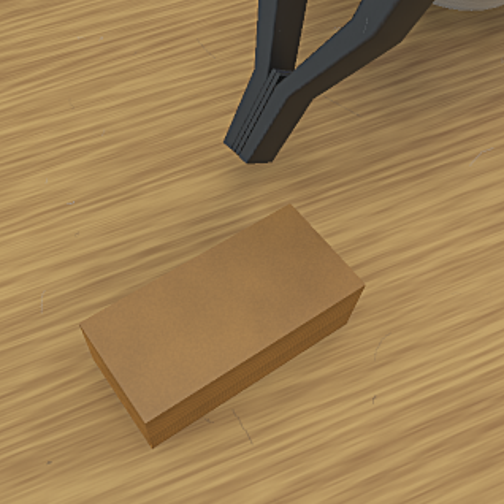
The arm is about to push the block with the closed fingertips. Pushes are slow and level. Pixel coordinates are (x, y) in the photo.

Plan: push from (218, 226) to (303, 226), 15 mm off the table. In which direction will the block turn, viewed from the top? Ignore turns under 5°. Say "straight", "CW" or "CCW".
CW
